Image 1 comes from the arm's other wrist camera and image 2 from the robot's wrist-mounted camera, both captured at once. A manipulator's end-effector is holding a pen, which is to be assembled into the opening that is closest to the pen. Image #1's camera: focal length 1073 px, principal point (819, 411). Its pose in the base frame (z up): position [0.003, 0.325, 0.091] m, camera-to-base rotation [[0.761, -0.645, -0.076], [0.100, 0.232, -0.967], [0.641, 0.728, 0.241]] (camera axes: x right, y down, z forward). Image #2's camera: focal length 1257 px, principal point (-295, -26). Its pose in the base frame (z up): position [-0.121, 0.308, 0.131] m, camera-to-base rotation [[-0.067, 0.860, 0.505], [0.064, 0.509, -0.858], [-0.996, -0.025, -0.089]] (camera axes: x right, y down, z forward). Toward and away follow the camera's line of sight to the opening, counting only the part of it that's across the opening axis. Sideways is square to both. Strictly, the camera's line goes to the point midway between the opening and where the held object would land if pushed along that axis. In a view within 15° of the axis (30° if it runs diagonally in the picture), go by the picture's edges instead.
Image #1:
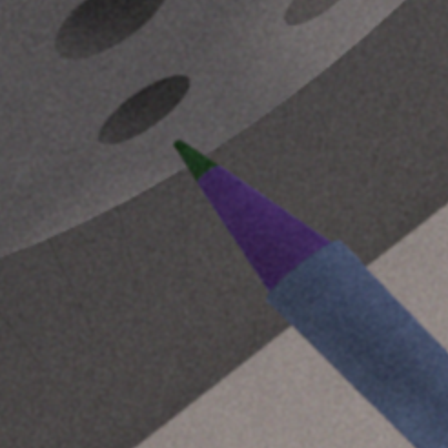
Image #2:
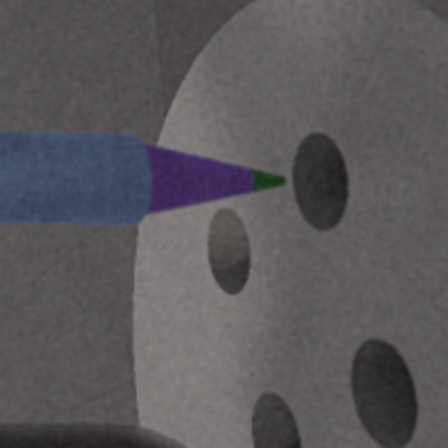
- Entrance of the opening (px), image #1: (145, 109)
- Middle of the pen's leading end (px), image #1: (176, 142)
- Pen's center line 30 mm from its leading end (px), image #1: (394, 362)
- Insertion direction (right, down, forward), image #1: [-0.64, -0.73, -0.24]
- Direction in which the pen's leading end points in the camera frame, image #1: [-0.64, -0.73, -0.24]
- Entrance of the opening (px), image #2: (319, 181)
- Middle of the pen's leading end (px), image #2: (284, 181)
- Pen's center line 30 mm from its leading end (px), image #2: (13, 176)
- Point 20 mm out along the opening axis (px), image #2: (141, 179)
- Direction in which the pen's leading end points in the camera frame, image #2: [1.00, 0.03, 0.09]
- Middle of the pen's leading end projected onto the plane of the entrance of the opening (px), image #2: (319, 181)
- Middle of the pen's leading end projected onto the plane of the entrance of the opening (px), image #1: (144, 110)
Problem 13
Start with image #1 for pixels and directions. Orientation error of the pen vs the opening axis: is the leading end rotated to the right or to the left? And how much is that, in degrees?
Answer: 0 degrees
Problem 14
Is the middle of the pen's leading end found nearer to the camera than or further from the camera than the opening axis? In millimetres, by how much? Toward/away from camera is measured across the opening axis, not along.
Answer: 0.0 mm
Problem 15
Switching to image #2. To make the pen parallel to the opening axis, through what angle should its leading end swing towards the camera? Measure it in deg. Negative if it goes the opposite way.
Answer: 0
